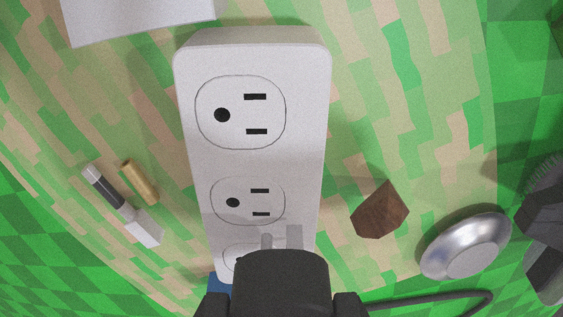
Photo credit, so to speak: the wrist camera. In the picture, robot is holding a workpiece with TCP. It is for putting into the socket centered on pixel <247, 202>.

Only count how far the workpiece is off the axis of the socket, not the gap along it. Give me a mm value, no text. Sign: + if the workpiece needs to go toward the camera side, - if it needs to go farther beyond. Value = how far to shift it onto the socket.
12.9

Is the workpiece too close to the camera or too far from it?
Too far

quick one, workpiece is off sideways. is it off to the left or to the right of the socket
to the right

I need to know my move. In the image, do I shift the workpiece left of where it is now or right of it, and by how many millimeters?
Left of it, 14.2 mm
